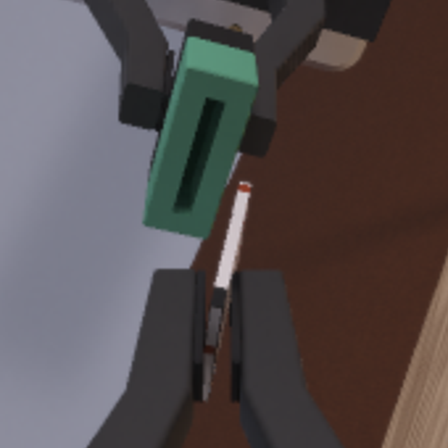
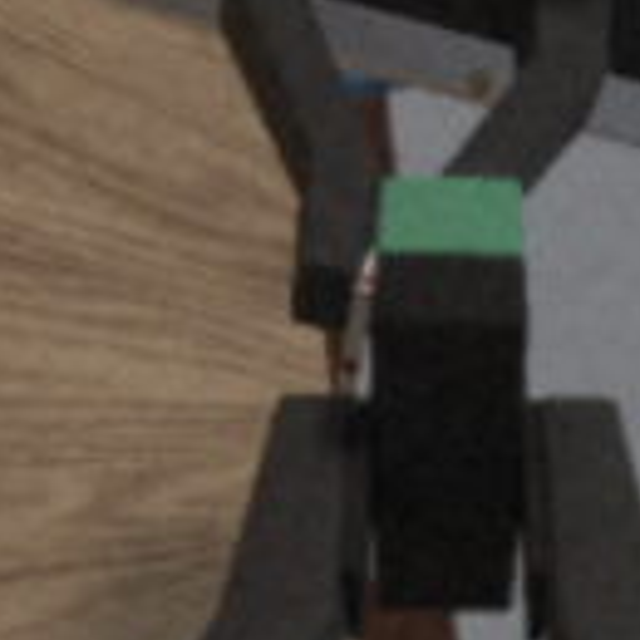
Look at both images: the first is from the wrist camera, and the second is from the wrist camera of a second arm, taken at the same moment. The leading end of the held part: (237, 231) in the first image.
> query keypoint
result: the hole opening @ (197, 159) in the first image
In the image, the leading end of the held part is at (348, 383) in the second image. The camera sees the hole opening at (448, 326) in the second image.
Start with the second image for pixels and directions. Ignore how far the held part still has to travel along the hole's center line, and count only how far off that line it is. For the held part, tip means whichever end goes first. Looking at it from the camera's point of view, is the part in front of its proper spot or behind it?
behind
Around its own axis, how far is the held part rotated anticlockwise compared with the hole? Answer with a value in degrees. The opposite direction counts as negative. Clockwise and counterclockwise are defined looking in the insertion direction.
9
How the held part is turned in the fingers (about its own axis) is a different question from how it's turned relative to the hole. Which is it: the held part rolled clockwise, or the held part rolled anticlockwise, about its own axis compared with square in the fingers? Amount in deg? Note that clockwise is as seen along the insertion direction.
6 degrees clockwise
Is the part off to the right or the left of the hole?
It's off to the left.
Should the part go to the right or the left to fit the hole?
It should go to the right.
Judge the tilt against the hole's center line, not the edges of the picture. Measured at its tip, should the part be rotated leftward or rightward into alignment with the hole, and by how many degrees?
Rightward, 9°
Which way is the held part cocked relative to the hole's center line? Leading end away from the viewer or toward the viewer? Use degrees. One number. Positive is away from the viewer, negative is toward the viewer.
-7
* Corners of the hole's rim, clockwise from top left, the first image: (206, 97), (225, 102), (189, 216), (171, 212)
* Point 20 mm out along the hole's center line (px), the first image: (195, 219)
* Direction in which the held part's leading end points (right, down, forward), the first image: [0.15, -0.65, 0.75]
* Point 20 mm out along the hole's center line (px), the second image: (449, 226)
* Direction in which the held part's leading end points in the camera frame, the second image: [-0.15, 0.46, -0.87]
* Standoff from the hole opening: 4.2 mm
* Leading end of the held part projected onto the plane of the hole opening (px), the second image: (345, 406)
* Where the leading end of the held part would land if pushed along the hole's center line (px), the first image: (237, 218)
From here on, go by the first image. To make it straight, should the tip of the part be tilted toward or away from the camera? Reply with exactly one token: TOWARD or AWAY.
AWAY
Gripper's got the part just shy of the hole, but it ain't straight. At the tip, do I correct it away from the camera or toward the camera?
Away
